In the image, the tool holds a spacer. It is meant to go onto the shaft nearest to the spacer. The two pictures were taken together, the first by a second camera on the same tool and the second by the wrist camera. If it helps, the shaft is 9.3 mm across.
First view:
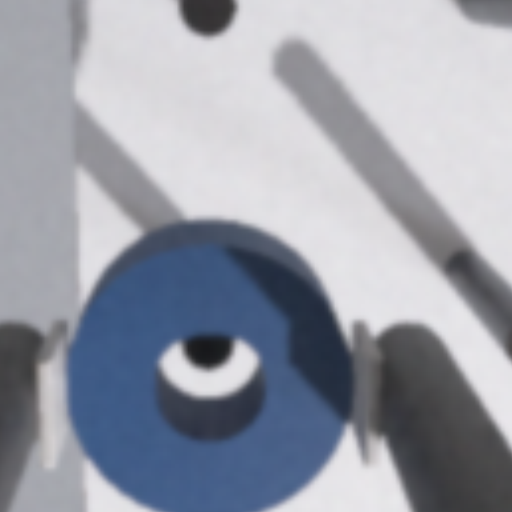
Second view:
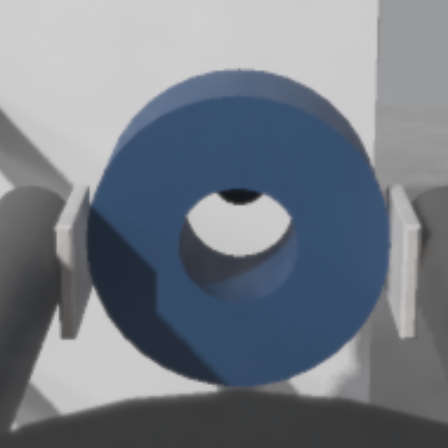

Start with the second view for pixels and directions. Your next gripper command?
It's lined up and straight, so guide it straight on.
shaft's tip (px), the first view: (208, 344)
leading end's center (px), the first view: (208, 347)
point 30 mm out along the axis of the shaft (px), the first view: (208, 401)
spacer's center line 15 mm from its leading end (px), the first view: (209, 375)
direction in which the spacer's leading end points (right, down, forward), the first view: [0.00, -0.28, 0.96]
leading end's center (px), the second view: (239, 204)
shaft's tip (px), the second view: (240, 177)
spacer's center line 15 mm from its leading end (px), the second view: (238, 232)
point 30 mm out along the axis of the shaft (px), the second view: (239, 231)
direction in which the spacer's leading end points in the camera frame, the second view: [0.01, -0.27, 0.96]
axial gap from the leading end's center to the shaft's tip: 8.8 mm
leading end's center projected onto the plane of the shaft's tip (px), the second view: (239, 189)
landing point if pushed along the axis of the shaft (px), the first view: (208, 333)
